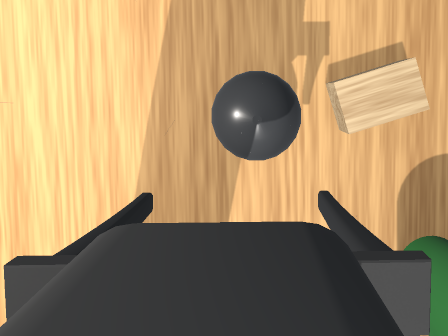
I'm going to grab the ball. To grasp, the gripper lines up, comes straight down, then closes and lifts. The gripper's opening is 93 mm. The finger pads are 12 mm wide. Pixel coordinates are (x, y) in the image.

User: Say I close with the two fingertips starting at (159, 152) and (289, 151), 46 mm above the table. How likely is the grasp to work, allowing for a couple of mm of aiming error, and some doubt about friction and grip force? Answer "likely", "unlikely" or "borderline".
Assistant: unlikely
